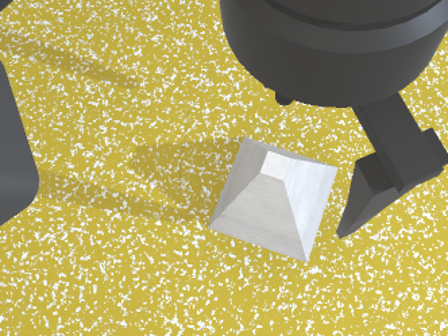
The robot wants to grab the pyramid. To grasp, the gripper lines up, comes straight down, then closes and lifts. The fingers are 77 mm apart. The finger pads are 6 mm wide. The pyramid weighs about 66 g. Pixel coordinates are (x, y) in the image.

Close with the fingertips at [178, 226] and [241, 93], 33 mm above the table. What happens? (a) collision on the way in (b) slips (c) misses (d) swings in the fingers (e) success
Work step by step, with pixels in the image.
Way in: clear.
Between the pads: nothing. They close 16 mm to the side of it.
Answer: c
